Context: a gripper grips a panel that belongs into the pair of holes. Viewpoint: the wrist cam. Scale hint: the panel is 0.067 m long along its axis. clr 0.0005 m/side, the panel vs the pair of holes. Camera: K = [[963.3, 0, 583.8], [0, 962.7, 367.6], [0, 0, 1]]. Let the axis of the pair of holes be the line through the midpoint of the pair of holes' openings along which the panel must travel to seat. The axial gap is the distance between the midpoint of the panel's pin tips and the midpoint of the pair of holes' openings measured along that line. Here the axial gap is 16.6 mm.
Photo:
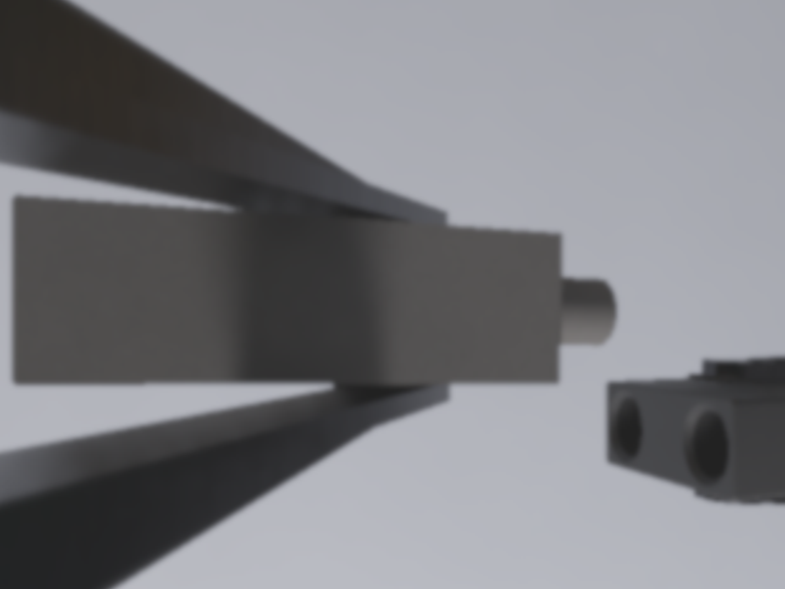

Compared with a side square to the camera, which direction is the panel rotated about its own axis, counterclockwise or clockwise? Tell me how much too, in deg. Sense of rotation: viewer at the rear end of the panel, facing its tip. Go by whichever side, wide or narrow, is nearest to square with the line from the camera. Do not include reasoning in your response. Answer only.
counterclockwise, 1°
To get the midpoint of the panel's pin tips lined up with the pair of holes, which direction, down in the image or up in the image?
down
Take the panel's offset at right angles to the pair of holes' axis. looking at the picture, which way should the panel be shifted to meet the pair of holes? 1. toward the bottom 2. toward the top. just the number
1
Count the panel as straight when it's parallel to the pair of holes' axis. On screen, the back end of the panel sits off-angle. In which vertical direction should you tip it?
Down
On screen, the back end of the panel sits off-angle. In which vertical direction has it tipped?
Up
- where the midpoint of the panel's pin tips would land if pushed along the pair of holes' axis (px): (667, 312)
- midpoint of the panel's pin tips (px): (568, 313)
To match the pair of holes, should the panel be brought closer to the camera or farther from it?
Farther
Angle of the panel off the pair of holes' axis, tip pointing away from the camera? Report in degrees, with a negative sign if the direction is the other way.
-1
